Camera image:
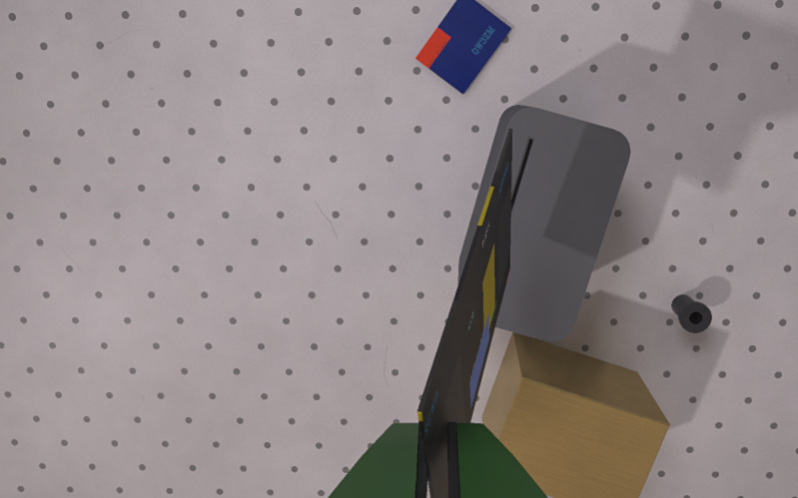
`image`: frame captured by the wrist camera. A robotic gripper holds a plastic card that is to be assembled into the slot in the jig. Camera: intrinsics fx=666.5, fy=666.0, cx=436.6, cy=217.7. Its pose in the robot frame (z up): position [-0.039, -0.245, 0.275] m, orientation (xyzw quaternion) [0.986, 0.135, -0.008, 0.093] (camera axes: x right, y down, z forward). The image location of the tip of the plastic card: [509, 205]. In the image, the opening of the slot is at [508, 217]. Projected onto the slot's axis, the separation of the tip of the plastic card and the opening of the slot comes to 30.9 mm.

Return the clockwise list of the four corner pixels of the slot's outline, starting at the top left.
[529, 141], [532, 142], [488, 289], [485, 288]

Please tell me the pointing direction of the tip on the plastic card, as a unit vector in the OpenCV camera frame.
[0.26, -0.66, 0.70]

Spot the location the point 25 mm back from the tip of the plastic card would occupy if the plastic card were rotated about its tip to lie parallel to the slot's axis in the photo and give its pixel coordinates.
[516, 221]

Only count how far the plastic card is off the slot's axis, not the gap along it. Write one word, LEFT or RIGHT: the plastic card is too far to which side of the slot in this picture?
LEFT

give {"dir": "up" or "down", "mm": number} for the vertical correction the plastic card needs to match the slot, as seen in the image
{"dir": "down", "mm": 9.2}

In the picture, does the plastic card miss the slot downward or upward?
It misses upward in the picture.

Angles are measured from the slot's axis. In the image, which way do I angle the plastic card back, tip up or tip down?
Tip down

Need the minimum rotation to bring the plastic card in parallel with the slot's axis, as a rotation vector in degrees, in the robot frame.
[-35, 5, 0]

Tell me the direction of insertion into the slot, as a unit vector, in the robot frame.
[0.00, 0.00, -1.00]

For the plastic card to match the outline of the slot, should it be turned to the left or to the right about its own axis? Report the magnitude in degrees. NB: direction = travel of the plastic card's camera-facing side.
right, 13.8°

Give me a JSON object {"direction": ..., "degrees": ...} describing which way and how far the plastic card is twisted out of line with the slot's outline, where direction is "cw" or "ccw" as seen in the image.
{"direction": "ccw", "degrees": 13.8}

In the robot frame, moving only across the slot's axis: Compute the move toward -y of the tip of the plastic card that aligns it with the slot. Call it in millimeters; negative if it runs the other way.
8.4

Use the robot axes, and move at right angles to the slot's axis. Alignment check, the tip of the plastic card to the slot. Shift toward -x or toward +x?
+x

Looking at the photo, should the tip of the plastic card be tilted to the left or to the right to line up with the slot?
To the left.

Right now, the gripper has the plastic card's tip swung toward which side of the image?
Right

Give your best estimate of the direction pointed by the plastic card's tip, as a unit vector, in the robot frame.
[0.08, 0.57, -0.82]

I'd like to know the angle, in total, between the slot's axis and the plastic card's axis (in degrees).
35.0°
